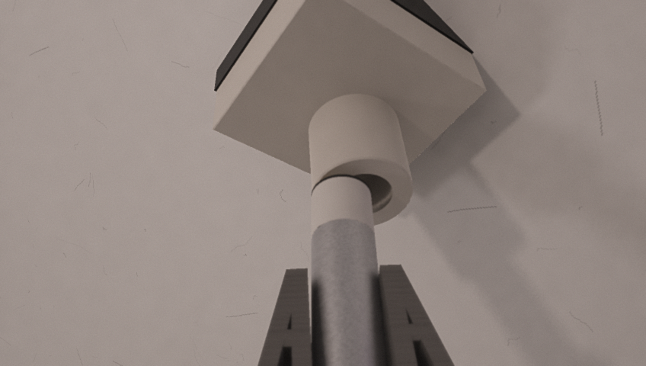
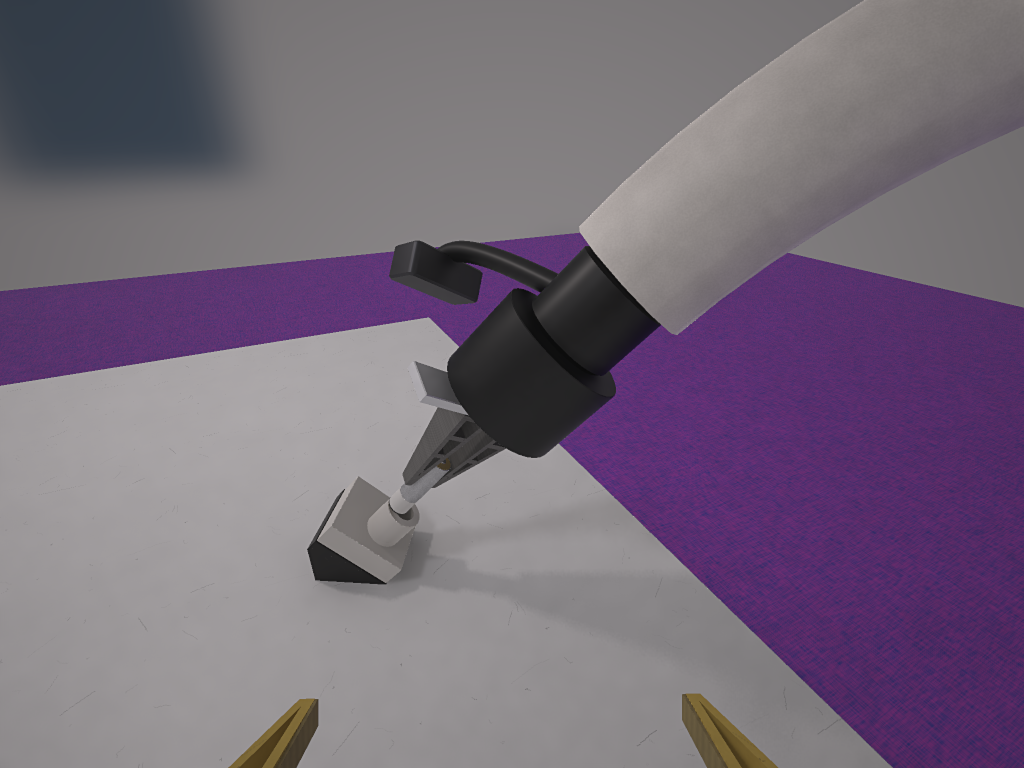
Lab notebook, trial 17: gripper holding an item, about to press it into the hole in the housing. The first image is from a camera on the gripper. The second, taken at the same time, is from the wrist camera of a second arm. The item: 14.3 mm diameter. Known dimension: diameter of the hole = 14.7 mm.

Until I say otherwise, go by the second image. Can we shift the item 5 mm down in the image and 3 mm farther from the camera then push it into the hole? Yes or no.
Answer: Yes. It's already straight, so go ahead.
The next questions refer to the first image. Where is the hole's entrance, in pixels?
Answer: [362, 195]
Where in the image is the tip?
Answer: [340, 194]
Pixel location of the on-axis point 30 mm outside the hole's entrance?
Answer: [377, 297]
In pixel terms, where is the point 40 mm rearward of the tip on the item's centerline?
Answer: [348, 343]
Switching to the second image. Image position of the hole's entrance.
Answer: [404, 510]
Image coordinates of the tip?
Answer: [398, 505]
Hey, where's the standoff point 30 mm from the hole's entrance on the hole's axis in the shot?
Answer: [431, 485]
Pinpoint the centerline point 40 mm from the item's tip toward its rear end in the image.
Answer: [432, 470]
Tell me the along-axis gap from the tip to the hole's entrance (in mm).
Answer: 2 mm
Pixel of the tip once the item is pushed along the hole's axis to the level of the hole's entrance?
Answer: [396, 506]
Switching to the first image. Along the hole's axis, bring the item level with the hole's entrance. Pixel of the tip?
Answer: [340, 189]
